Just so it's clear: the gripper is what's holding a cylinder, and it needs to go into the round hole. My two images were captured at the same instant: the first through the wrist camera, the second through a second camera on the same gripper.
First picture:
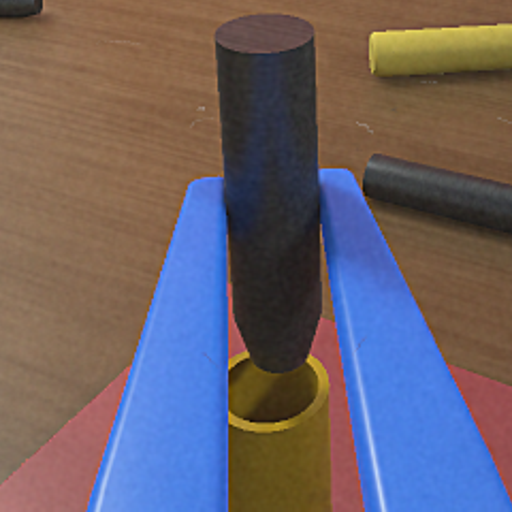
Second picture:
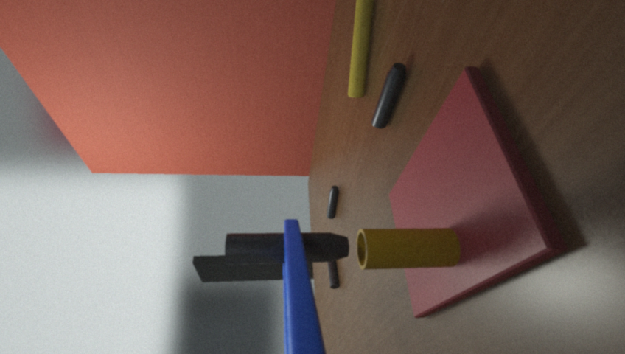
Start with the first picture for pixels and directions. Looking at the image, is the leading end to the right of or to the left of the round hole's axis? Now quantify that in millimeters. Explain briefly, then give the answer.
Leading end at (279, 352), round hole at (269, 386)
Gap along the axis ≈ 7.4 mm
Pushed straight in, it lands at (281, 388)
Its miss has a component of 11.8 px to the right
Scale that way ≈ 6.15 px/mm
Offset = 11.8 / 6.15 = 1.9 mm
=> right, 1.9 mm
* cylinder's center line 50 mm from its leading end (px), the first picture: (266, 70)
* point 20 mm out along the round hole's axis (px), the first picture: (264, 285)
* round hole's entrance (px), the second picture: (361, 248)
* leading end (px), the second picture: (347, 246)
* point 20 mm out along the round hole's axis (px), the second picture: (320, 249)
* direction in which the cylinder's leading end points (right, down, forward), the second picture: [0.99, 0.01, 0.14]
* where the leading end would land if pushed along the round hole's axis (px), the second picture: (362, 246)
